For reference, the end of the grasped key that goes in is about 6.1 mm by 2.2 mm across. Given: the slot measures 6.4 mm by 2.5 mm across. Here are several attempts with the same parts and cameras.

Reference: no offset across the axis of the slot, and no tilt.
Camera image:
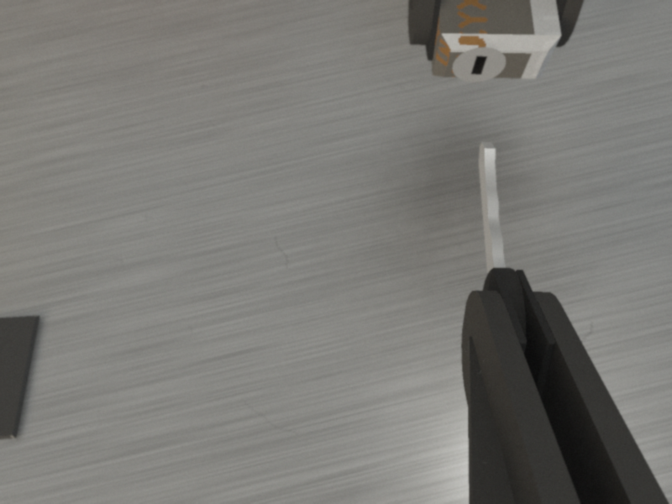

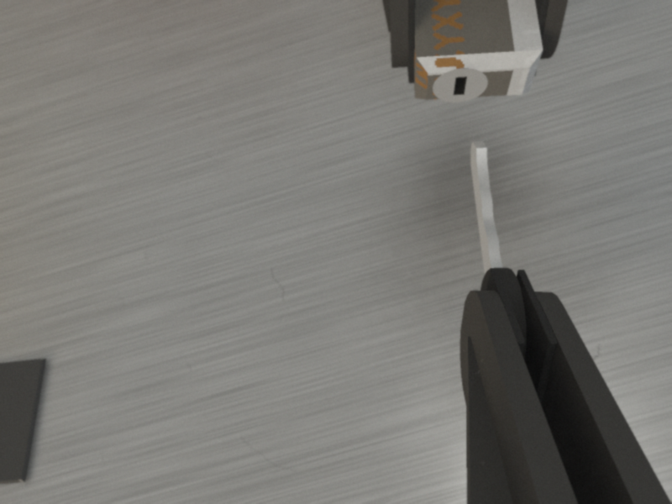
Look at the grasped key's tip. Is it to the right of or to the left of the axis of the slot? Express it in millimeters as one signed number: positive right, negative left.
2.4
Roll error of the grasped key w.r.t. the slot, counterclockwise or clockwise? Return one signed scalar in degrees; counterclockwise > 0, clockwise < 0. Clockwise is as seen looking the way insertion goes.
-5
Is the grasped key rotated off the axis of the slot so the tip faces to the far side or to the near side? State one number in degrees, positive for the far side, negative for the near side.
-1
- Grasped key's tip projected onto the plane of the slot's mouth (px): (471, 91)

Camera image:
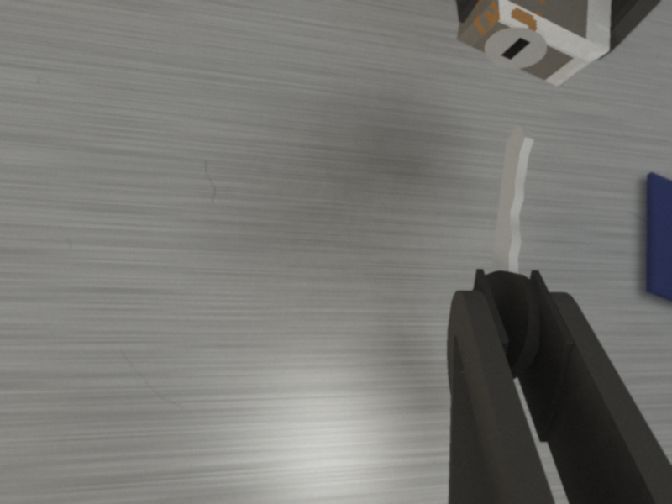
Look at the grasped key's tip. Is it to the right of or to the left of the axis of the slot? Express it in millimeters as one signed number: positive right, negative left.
2.7
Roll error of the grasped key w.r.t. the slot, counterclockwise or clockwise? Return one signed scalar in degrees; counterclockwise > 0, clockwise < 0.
-2
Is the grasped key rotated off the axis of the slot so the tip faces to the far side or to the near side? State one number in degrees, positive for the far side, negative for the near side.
-12
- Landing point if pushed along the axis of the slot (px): (526, 73)

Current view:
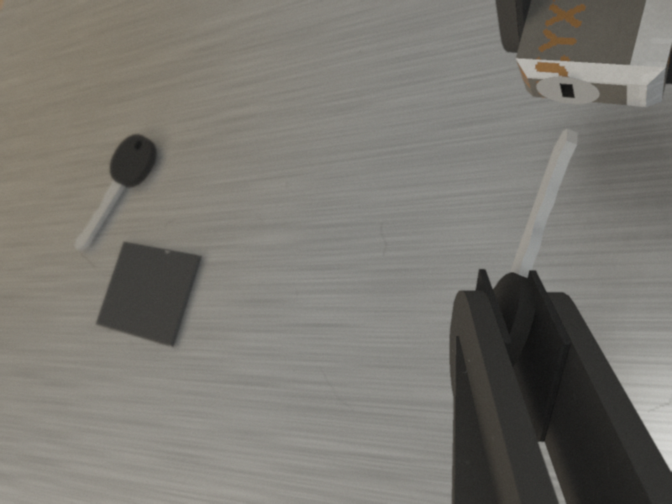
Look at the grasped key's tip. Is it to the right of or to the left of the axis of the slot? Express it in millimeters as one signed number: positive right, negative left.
2.5
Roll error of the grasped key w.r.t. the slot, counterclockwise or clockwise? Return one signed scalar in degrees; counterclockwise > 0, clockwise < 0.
-29
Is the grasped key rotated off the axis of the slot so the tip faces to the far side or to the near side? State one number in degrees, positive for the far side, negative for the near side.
-2
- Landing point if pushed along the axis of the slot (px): (580, 90)

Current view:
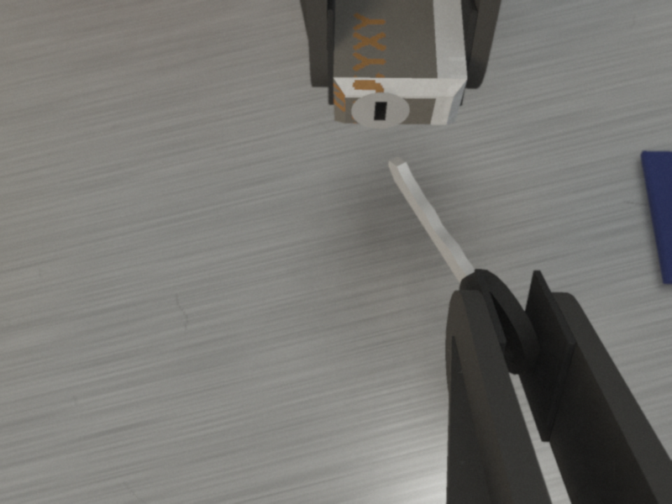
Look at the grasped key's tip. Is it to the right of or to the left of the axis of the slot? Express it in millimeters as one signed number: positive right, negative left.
2.5
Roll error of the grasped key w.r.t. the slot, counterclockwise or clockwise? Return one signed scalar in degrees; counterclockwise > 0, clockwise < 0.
0
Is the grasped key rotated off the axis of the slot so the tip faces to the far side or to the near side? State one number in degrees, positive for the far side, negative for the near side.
-5
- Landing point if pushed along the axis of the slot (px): (392, 132)
